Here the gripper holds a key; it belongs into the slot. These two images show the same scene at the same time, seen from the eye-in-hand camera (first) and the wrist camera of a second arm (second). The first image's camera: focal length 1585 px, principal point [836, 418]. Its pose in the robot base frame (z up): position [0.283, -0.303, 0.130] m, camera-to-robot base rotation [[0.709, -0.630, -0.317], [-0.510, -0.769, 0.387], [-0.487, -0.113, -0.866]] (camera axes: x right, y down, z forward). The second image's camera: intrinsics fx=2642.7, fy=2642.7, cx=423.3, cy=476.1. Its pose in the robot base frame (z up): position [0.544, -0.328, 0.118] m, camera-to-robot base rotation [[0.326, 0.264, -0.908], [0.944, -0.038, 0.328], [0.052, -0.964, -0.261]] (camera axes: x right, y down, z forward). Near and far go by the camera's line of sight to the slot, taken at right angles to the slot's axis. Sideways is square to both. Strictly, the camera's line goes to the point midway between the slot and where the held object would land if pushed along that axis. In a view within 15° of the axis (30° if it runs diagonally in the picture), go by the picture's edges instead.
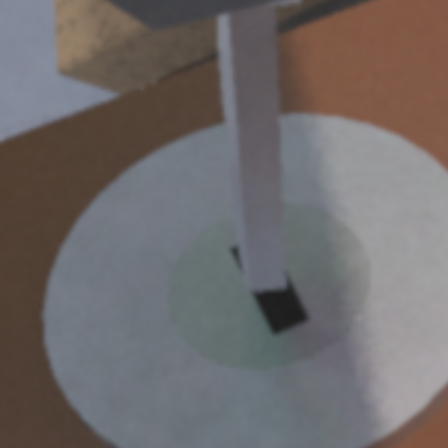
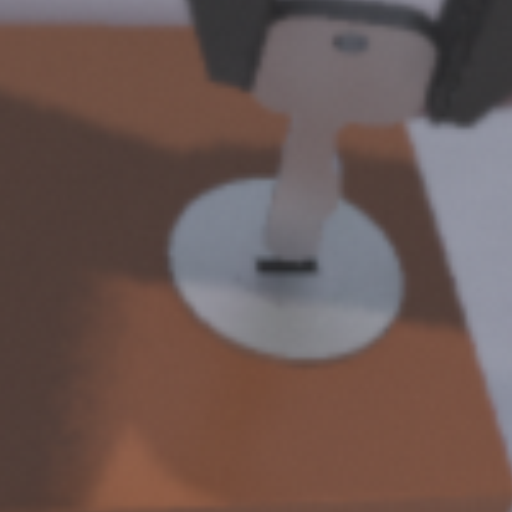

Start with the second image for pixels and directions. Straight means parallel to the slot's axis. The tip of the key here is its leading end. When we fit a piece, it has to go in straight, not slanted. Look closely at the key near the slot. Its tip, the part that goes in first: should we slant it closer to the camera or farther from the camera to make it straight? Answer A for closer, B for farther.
A
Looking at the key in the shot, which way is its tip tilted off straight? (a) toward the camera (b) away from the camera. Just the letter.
b
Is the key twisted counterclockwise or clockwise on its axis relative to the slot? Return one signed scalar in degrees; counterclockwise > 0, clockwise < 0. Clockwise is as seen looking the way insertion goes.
-12
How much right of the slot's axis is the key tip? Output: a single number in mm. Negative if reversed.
0.0
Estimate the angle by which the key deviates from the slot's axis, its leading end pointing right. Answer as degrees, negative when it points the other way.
1
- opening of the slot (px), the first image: [270, 284]
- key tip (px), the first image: [259, 265]
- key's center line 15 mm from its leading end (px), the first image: [251, 129]
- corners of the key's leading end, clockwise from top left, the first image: [239, 253], [274, 249], [280, 277], [244, 281]
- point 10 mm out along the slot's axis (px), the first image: [229, 198]
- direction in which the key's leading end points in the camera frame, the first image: [-0.27, 0.47, 0.84]
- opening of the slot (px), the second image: [287, 266]
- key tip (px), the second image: [290, 253]
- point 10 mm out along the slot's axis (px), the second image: [303, 213]
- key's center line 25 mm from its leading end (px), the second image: [319, 148]
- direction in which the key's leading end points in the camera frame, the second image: [-0.18, 0.42, 0.89]
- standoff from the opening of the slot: 2.4 mm
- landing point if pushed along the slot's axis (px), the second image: [287, 266]
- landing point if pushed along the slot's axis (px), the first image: [269, 284]
